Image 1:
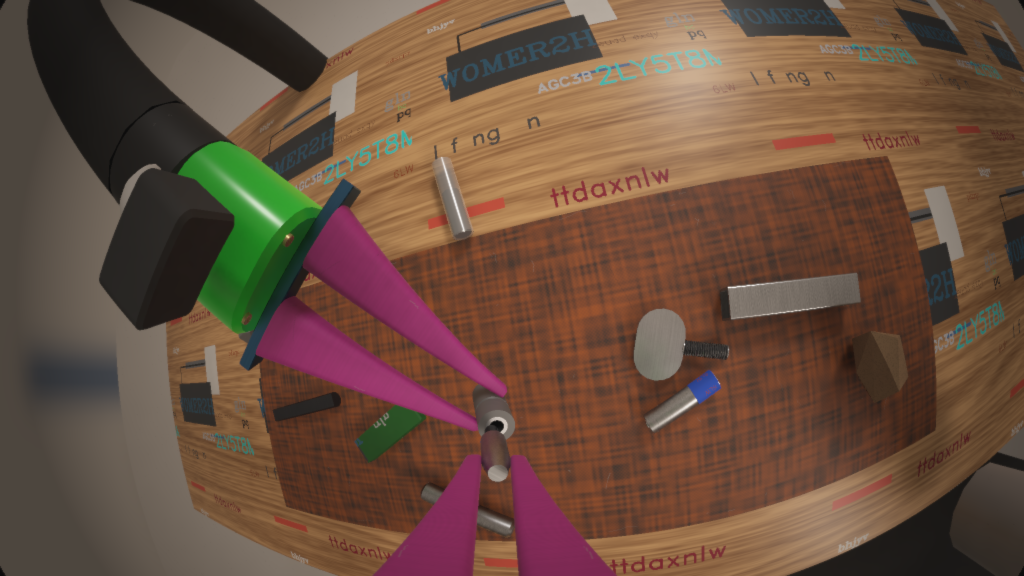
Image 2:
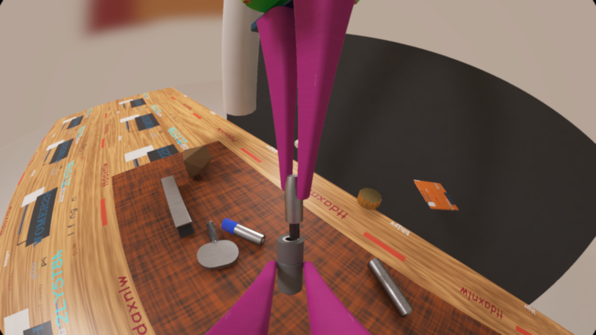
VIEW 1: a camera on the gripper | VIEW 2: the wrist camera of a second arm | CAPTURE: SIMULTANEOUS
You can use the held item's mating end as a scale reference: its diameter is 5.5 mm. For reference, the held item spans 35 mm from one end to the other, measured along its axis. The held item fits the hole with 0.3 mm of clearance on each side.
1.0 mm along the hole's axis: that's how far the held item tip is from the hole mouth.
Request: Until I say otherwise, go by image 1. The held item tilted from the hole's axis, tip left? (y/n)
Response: no
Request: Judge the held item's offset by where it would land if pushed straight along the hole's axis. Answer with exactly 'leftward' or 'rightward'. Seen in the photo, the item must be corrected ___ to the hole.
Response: rightward
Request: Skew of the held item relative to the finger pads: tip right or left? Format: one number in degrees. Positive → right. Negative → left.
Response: -4
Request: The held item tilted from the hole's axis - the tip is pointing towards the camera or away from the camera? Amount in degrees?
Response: away, 6°
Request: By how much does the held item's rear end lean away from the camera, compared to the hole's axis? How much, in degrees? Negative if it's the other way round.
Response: -6
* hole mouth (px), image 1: (496, 426)
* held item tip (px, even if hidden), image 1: (491, 430)
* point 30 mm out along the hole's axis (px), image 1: (508, 467)
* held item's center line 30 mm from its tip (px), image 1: (496, 465)
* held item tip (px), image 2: (294, 238)
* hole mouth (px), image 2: (290, 239)
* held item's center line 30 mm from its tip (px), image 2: (293, 185)
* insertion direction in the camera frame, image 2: [-0.02, 1.00, 0.05]
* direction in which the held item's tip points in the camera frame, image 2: [0.01, 0.99, 0.15]
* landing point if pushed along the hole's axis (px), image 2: (294, 239)
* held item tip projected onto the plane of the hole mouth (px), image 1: (491, 429)
